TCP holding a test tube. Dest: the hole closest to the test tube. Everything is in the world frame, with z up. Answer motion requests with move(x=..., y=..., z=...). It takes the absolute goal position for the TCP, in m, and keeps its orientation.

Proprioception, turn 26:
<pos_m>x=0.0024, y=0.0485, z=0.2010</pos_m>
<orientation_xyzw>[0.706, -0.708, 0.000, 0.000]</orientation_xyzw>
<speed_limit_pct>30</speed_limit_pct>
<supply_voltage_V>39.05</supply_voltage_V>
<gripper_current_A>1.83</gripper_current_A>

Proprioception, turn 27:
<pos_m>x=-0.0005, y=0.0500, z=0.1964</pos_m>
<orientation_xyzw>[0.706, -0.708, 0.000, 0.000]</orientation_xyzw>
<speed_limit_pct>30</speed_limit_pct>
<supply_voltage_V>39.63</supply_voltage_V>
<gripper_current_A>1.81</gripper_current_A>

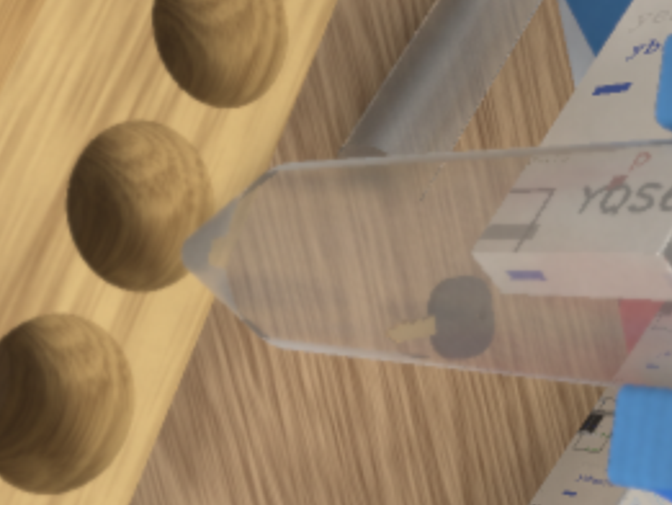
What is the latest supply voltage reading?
39.63 V
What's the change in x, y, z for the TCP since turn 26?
x=-0.0029, y=0.0015, z=-0.0046
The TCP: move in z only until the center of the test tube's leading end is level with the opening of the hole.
move(x=-0.0005, y=0.0500, z=0.1895)
